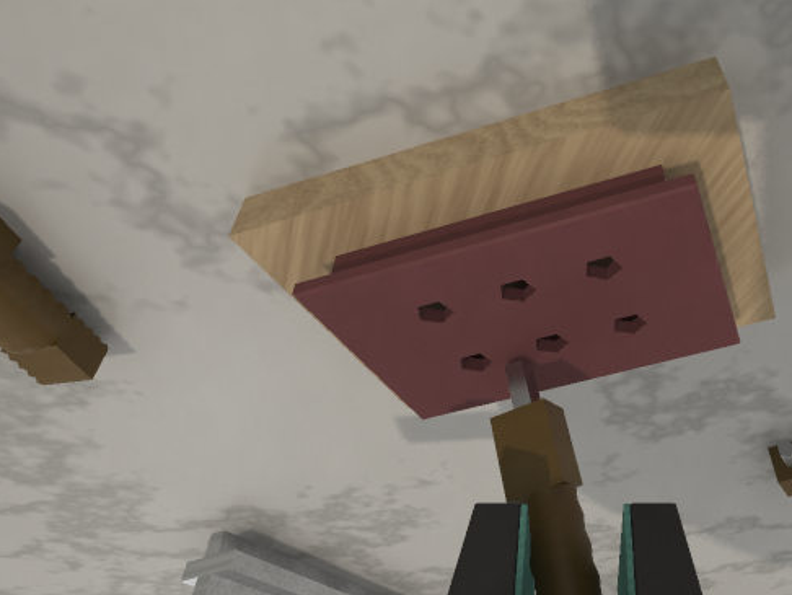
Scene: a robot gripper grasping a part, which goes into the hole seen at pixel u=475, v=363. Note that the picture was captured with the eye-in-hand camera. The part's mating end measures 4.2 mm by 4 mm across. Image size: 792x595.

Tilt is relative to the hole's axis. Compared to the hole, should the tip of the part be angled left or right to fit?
Right.

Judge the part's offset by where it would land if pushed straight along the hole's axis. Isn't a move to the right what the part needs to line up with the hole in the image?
No

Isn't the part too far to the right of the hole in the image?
Yes

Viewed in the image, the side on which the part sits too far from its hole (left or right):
Right

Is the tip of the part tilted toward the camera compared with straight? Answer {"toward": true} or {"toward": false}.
{"toward": true}

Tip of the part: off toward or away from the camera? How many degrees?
Toward, 13°
